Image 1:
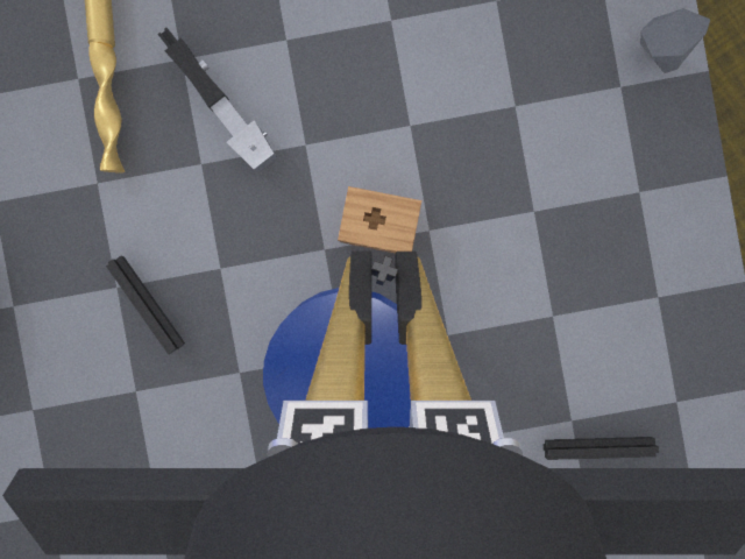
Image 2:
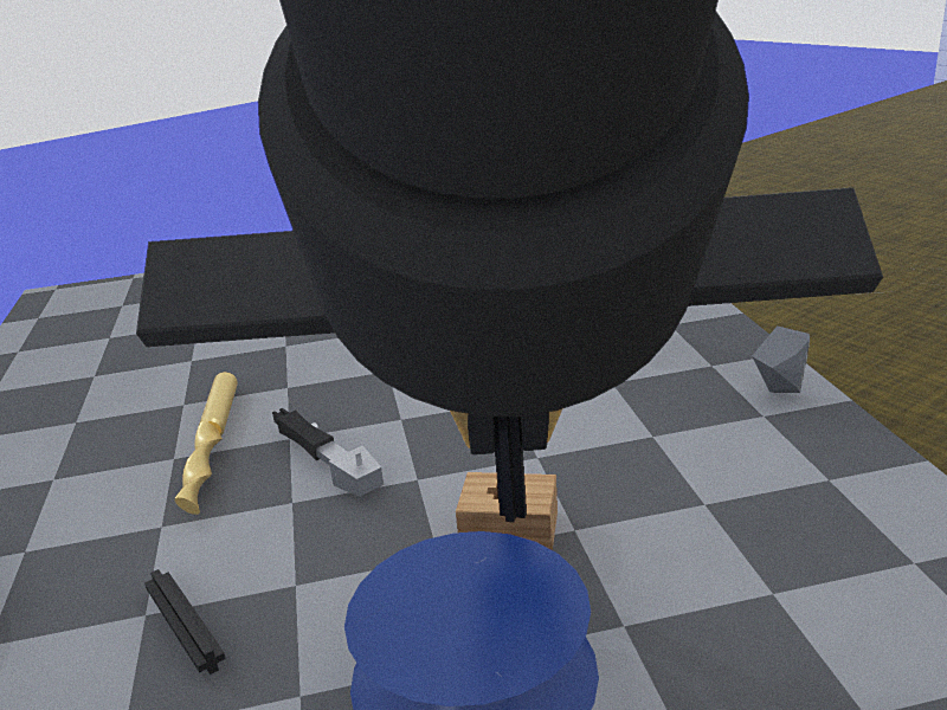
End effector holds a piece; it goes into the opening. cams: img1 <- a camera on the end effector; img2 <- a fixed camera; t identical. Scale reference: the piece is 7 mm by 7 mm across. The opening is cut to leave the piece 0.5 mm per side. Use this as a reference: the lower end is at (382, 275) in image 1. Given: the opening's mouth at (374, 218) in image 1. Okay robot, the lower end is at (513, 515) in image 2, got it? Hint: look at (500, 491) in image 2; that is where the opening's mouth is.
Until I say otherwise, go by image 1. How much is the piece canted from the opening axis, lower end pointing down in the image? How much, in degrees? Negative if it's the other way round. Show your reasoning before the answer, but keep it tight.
Lower end at (382, 275)
30 mm back along its center line: (384, 270)
If it were straight, that would be at (383, 275)
The difference has a component of 4.3 px up in the image
At about 3.44 px/mm, that's 4.3 / 3.44 = 1.2 mm
Its upper end leans asin(1.2 / 30) = 2° that way, so its lower end points down in the image
So: 2
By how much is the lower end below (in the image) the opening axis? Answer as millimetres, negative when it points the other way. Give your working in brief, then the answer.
Lower end at (382, 275), opening at (374, 218)
Gap along the axis ≈ 6.2 mm
Pushed straight in, it lands at (382, 275)
Its miss has a component of 56.6 px down in the image
Scale that way ≈ 2.78 px/mm
Offset = 56.6 / 2.78 = 20.4 mm
So: 20.4
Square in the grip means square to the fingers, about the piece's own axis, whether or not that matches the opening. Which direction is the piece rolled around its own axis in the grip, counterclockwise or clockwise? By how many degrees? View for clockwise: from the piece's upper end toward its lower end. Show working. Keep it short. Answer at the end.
Across its lower end, its midline runs from (373, 271) to (392, 278)
Square in the fingers, that would run from (372, 275) to (392, 275)
So it's rolled about 19° clockwise
So: Clockwise, 19°
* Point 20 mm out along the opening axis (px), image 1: (374, 211)
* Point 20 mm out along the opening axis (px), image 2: (495, 432)
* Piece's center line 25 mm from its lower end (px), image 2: (507, 433)
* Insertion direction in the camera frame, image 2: [0.08, 0.89, 0.44]
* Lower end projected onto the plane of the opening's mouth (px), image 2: (514, 533)
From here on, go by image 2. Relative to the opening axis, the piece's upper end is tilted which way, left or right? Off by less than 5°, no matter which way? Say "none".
none
